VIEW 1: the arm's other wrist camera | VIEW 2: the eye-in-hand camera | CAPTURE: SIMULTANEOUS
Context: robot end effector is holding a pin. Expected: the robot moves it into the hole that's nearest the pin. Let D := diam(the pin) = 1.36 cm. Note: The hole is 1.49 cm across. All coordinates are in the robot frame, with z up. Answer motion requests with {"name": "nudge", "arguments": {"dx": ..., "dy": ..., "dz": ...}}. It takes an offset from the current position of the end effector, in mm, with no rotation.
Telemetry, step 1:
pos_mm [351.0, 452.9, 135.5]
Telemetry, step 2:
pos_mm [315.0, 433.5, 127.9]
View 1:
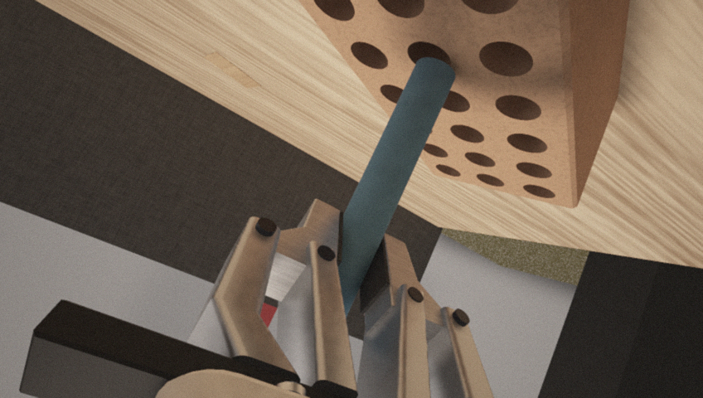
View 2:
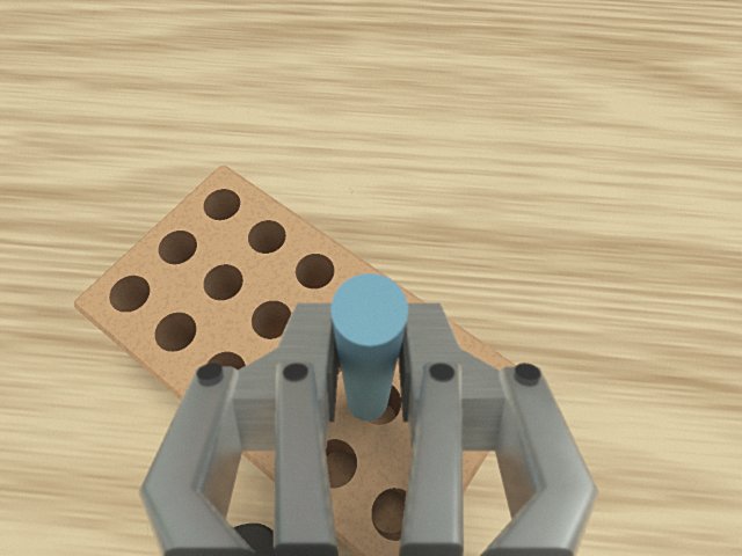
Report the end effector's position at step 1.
[351.0, 452.9, 135.5]
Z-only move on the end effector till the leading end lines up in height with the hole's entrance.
{"name": "nudge", "arguments": {"dx": 0.0, "dy": 0.0, "dz": -2.5}}
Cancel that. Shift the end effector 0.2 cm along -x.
{"name": "nudge", "arguments": {"dx": -2.0, "dy": 0.0, "dz": 0.0}}
